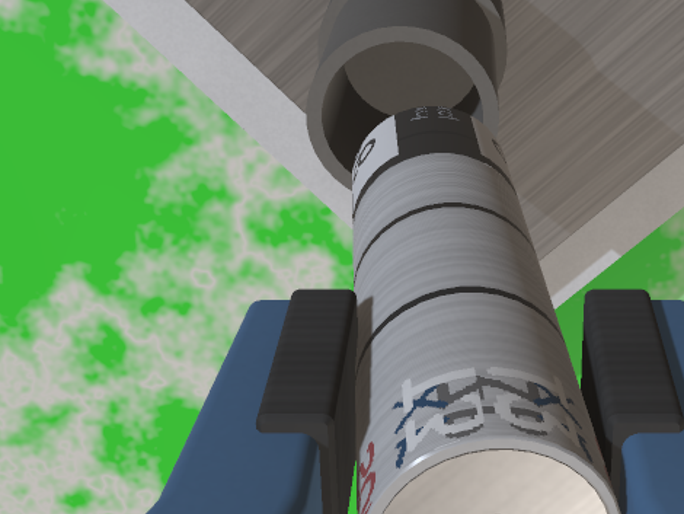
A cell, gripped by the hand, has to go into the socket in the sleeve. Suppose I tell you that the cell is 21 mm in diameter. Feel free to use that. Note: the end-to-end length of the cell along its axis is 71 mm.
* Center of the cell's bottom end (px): [429, 177]
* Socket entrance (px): [402, 118]
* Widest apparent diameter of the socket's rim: 162 px
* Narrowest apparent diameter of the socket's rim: 149 px
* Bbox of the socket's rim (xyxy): [322, 42, 482, 191]
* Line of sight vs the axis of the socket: 22 deg
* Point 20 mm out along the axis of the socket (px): [393, 177]
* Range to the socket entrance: 16.5 cm
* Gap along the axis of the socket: 11.5 mm
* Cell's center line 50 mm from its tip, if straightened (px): [411, 402]
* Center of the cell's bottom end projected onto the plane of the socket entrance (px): [432, 143]
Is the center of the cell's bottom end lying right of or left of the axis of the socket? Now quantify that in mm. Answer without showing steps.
Right, 4.7 mm
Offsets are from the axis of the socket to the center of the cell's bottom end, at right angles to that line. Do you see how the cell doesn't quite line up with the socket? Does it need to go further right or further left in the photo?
It needs to go further left.
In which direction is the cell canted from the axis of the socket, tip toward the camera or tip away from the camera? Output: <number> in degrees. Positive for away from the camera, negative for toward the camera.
1
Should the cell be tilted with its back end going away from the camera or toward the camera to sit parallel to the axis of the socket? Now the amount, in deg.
Away, 1 deg
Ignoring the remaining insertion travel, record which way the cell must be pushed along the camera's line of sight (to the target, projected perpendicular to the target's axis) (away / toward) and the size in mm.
Toward, 3.4 mm
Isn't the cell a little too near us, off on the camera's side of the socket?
No
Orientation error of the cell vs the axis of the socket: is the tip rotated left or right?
Left
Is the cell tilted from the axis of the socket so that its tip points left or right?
Left
